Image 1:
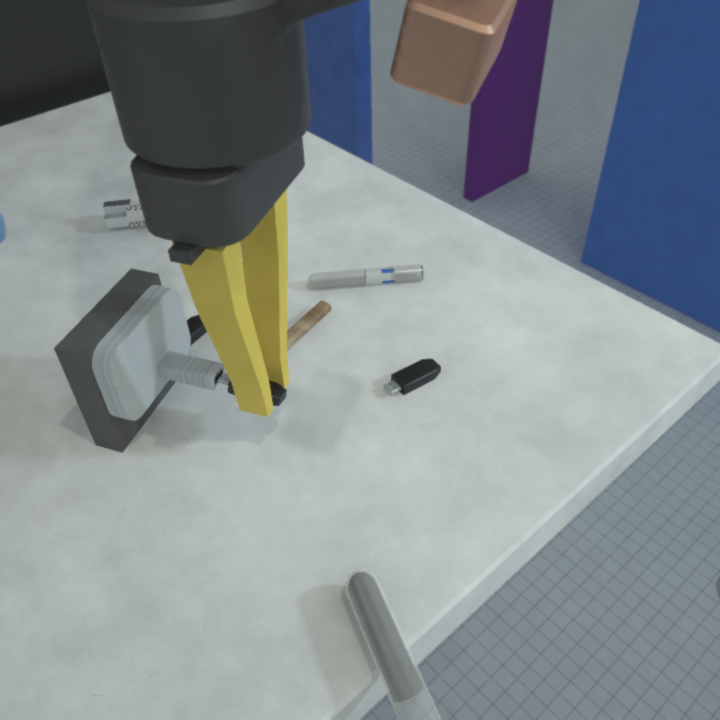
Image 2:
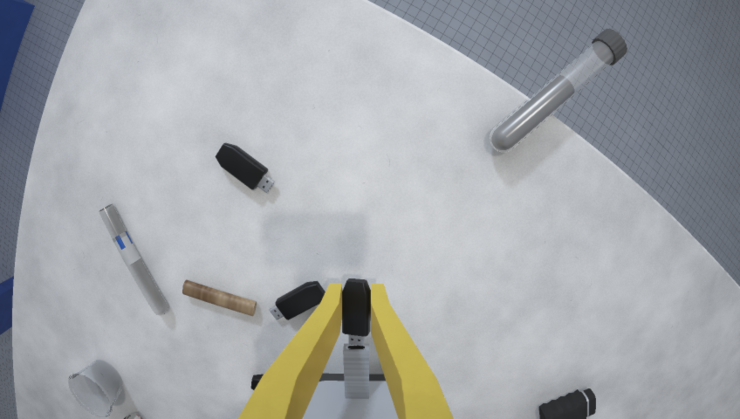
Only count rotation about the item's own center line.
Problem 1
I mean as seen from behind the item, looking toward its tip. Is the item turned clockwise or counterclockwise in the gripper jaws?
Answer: clockwise
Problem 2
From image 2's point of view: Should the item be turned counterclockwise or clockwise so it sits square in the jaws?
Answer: counterclockwise
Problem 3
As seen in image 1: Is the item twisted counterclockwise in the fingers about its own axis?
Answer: no
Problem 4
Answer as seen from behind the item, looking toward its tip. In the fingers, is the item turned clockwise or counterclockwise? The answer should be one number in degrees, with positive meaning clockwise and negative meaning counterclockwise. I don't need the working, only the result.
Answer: 14
